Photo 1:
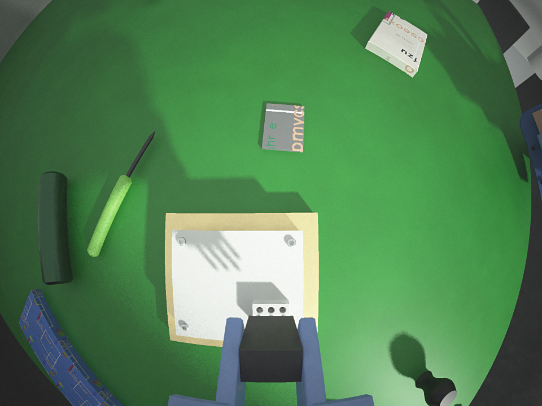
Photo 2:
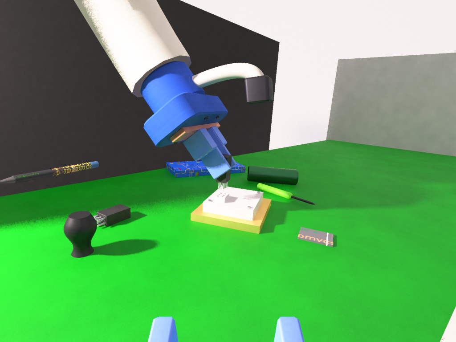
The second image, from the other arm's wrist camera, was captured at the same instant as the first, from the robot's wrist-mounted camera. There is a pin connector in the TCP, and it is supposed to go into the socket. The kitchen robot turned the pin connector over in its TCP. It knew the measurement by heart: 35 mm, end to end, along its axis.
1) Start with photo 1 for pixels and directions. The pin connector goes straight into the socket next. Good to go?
Yes. It's lined up and straight, so push it straight in.
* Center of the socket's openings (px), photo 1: (270, 315)
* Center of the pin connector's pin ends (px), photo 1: (271, 322)
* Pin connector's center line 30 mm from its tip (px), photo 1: (271, 357)
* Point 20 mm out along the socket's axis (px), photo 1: (270, 332)
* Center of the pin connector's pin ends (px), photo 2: (222, 187)
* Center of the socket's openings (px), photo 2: (222, 194)
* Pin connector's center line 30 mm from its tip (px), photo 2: (224, 160)
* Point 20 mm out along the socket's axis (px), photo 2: (223, 177)
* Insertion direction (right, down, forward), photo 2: [-0.06, 0.97, 0.24]
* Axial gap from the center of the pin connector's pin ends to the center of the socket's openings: 8.8 mm
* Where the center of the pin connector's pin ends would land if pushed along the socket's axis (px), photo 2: (222, 194)
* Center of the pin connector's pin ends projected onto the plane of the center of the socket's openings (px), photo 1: (271, 315)

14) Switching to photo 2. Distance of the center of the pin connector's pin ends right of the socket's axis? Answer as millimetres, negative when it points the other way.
0.0
